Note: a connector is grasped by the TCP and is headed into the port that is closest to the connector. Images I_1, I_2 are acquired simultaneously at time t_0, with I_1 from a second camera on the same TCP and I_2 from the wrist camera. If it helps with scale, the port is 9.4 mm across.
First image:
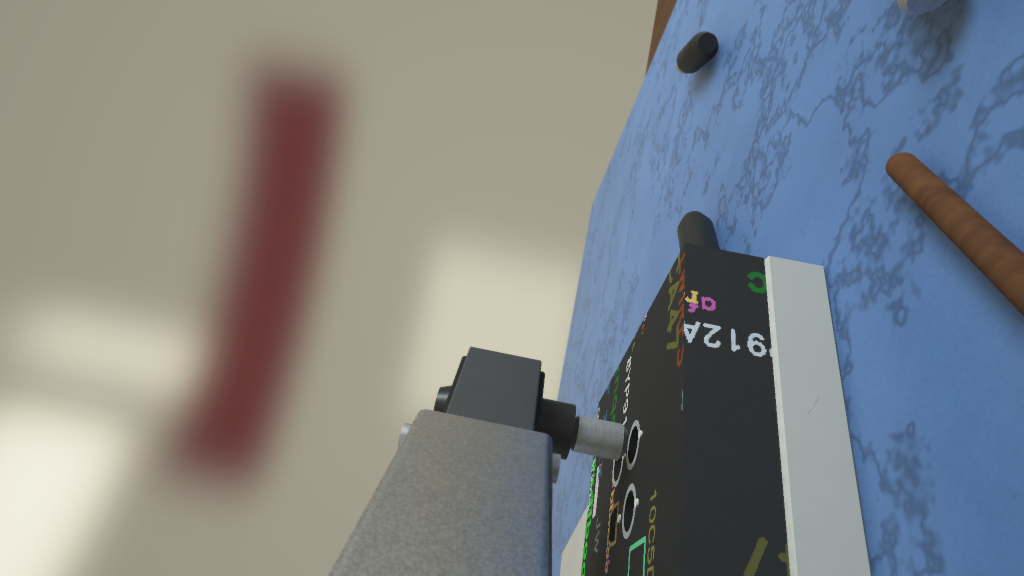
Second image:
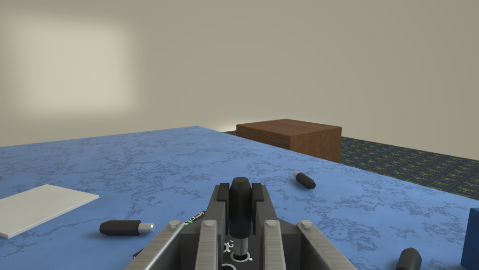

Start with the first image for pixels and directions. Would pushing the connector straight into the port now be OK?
Yes. It's lined up and straight, so guide it straight in.
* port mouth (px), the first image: (633, 444)
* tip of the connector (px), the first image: (624, 443)
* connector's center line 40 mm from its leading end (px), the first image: (469, 411)
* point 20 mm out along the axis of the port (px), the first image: (554, 428)
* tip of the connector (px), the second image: (240, 252)
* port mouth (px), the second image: (240, 255)
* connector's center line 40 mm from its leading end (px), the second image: (240, 192)
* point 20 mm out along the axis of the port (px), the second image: (240, 226)
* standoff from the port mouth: 2.1 mm
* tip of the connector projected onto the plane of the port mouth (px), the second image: (240, 255)
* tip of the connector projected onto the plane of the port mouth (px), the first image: (633, 444)
